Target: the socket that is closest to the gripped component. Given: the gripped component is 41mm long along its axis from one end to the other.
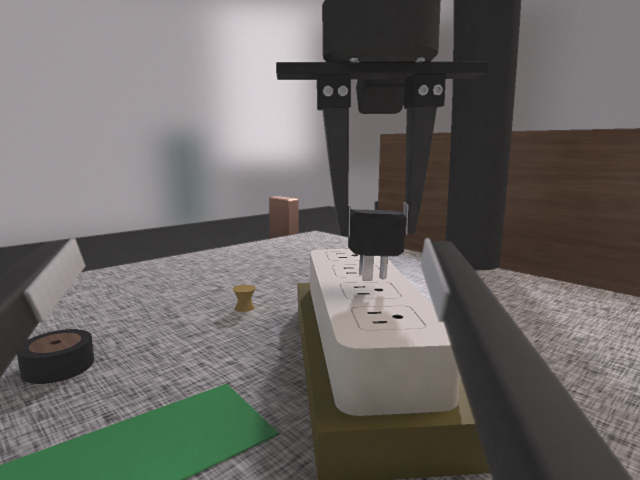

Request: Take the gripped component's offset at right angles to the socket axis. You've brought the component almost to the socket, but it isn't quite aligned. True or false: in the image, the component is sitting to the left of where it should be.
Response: False

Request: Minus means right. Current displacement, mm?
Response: -2 mm

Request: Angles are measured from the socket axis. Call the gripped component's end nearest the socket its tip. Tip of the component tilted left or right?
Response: Left

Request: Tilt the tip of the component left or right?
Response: Right

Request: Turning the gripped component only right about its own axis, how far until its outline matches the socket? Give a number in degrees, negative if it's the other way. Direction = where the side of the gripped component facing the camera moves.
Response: 1.0
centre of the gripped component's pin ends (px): (373, 278)
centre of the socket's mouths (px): (369, 290)
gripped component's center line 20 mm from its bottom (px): (375, 246)
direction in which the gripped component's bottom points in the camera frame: [-0.05, 0.98, 0.17]
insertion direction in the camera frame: [-0.01, 0.98, 0.21]
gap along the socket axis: 8 mm
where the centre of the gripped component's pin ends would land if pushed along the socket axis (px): (373, 289)
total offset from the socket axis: 2 mm
